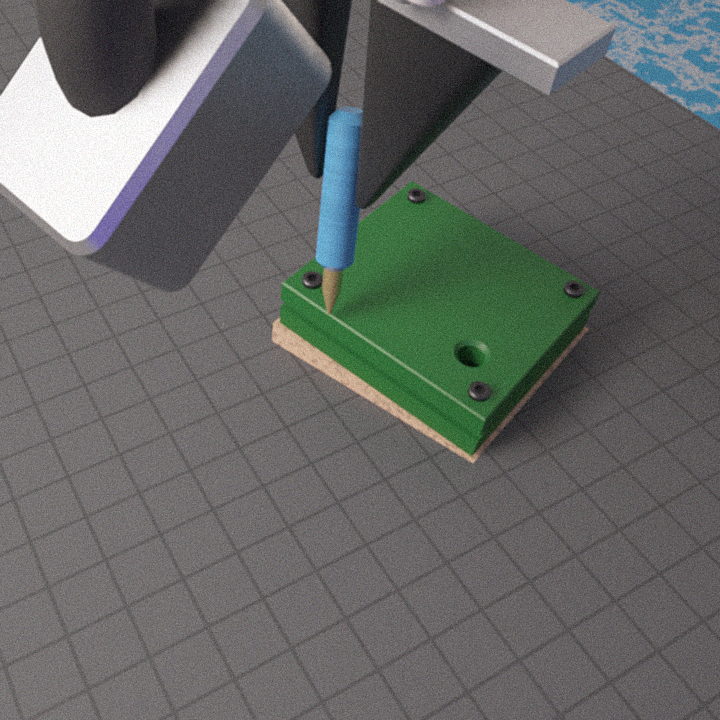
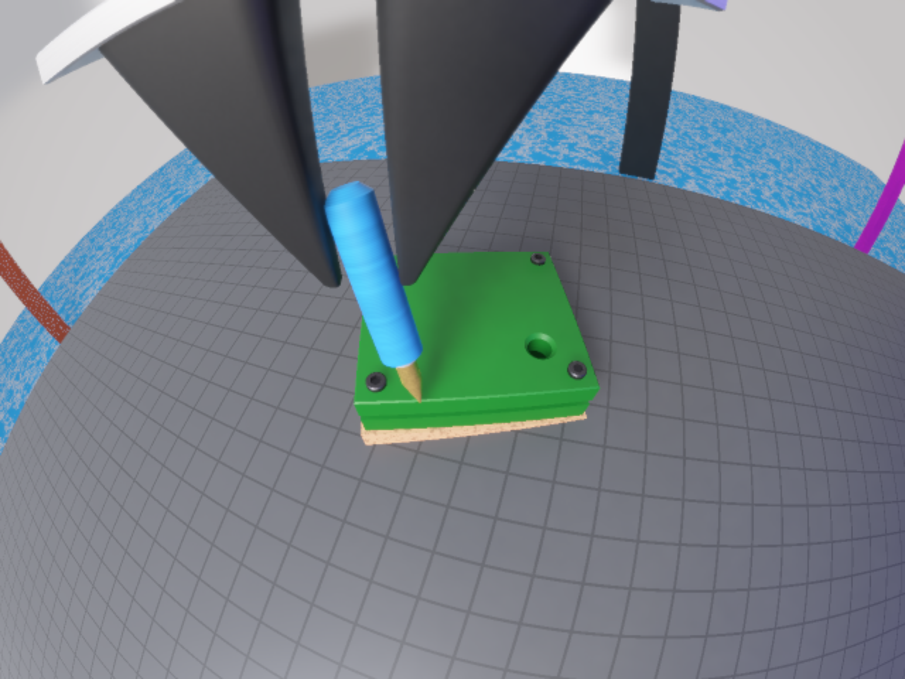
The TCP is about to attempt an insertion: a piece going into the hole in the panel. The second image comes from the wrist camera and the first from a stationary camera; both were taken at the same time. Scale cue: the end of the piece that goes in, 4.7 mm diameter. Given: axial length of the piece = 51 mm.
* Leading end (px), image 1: (329, 314)
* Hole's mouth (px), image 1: (472, 353)
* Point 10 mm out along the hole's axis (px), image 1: (480, 326)
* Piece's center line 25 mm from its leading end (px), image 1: (339, 219)
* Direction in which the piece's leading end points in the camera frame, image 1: [-0.11, 0.86, 0.50]
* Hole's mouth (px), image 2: (540, 346)
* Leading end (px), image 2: (420, 401)
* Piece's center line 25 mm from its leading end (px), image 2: (387, 312)
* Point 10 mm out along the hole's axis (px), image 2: (548, 321)
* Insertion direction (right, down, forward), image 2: [-0.02, 0.63, 0.78]
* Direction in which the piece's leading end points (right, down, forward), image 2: [0.21, 0.80, 0.57]
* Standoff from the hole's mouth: 1.2 mm
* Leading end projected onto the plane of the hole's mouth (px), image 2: (420, 403)
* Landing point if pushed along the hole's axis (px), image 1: (328, 317)
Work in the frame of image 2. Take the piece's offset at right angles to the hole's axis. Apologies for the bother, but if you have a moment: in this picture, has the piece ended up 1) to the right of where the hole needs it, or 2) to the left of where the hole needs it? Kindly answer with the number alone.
2
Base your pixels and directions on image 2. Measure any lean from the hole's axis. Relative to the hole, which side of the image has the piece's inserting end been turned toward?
Right
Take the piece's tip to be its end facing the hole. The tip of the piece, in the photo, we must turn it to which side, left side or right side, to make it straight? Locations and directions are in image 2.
left
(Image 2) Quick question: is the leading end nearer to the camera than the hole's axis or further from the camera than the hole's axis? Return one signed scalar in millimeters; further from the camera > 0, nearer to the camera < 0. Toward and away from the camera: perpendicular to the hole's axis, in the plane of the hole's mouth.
-23.5
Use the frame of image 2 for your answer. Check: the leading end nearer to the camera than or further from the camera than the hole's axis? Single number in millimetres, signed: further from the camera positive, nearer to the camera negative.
-23.5
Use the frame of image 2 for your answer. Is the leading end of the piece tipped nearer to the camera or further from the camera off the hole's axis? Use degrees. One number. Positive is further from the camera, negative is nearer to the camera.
-13
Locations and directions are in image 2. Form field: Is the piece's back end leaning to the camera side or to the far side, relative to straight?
The back end leans 13° to the far side.
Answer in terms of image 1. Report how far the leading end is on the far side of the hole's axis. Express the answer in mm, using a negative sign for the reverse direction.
+1.6
